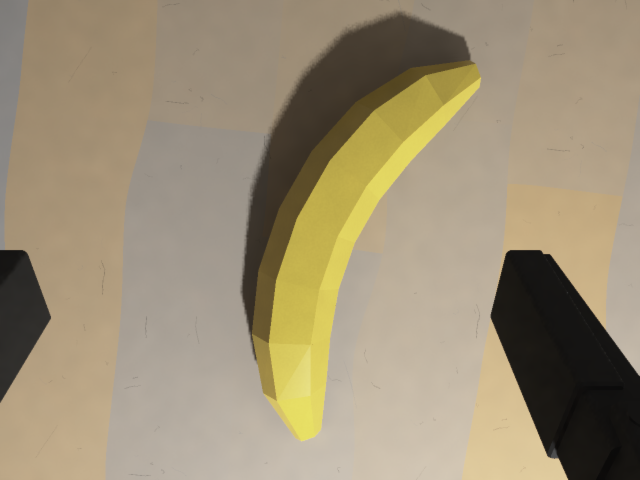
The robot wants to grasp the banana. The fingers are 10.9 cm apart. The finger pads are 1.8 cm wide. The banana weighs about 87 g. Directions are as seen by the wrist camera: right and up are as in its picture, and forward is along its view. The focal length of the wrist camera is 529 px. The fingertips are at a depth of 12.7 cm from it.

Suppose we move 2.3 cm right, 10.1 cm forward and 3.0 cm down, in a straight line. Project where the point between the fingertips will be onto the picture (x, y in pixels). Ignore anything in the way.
(346, 334)

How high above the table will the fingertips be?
-0.1 cm

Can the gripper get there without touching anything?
No
